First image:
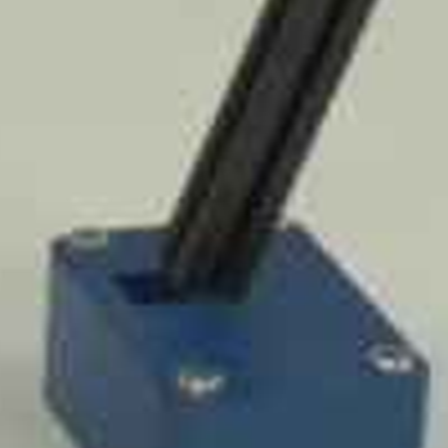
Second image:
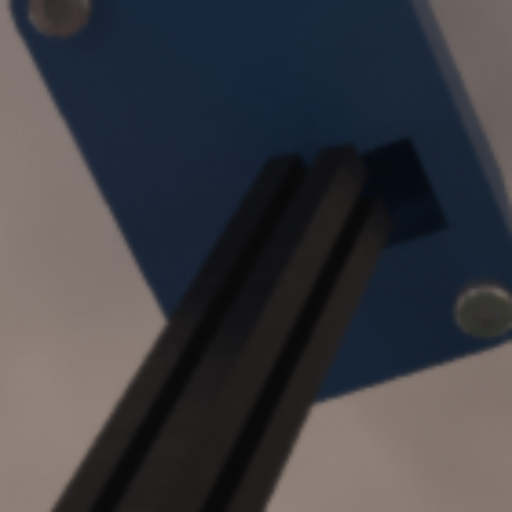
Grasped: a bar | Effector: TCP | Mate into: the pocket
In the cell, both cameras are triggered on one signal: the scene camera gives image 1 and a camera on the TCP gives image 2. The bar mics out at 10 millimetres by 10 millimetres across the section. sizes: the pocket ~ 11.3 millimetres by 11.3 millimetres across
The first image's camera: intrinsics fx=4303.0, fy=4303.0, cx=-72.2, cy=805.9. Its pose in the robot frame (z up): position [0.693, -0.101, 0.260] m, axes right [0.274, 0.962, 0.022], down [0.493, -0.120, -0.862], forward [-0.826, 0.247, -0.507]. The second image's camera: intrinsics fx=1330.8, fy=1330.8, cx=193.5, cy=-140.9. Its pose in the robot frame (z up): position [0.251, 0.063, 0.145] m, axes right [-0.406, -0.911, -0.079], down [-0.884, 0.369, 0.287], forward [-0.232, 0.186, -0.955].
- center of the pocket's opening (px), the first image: (161, 287)
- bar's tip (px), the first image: (197, 279)
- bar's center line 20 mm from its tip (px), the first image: (256, 146)
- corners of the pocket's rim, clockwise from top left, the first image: (109, 274), (186, 267), (213, 299), (135, 307)
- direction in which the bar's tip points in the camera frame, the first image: [-0.37, 0.85, 0.38]
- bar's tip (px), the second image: (330, 191)
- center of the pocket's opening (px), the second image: (378, 199)
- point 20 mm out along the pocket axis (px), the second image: (390, 319)
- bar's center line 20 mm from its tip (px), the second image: (257, 328)
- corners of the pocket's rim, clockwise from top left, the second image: (306, 172), (409, 135), (449, 227), (347, 261)
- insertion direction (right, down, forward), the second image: [0.08, -0.29, 0.95]
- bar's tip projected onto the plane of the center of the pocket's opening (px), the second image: (330, 178)
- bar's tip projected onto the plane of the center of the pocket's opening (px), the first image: (196, 296)
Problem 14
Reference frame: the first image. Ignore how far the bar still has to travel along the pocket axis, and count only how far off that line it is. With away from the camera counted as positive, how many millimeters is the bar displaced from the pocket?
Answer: -2.5 mm
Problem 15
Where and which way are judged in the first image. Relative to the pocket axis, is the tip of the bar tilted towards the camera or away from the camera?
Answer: towards
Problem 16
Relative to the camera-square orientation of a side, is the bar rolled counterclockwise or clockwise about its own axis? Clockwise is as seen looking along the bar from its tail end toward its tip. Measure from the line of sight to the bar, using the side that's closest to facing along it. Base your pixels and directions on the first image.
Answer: counterclockwise
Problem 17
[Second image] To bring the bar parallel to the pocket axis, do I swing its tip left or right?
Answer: left
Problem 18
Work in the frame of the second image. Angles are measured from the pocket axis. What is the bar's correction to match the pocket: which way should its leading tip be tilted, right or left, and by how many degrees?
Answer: Left, 20 degrees
